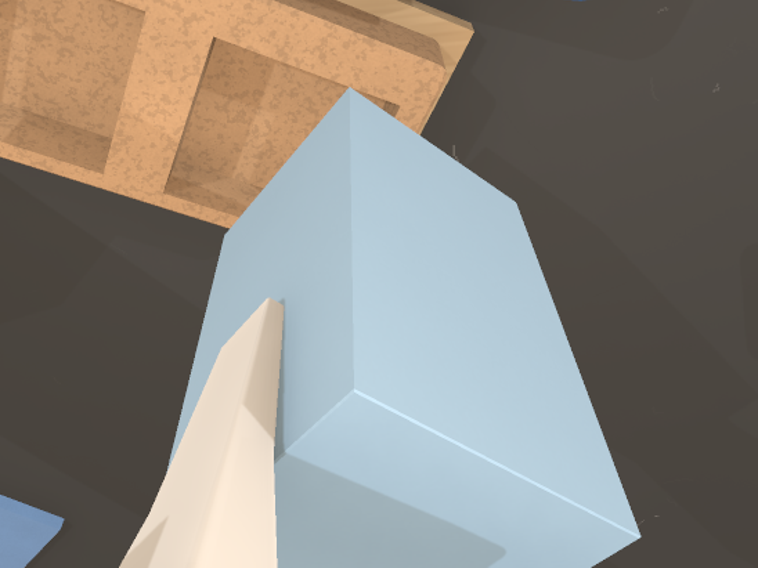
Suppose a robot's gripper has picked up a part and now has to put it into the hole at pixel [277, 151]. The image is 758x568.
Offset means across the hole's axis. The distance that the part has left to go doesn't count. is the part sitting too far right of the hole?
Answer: yes
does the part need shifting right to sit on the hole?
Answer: no
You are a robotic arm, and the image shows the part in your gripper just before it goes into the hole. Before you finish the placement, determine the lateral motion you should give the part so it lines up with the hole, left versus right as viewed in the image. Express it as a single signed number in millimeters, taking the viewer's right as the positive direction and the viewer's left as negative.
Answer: -25.5 mm
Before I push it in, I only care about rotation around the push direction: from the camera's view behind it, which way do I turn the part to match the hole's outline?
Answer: Counterclockwise
